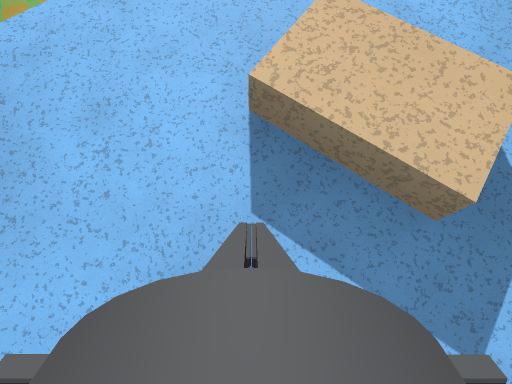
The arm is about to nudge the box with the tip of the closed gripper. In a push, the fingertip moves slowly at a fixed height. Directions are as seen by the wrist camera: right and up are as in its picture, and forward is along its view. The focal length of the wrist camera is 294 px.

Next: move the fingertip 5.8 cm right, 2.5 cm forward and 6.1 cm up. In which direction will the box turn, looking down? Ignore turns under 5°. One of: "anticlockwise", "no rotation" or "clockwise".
no rotation

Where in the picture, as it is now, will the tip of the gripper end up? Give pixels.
(371, 103)

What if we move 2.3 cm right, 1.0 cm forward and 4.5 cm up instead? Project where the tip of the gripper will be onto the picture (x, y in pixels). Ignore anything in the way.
(303, 131)

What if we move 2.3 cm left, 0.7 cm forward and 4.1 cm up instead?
(198, 139)

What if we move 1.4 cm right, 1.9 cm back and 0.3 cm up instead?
(291, 237)
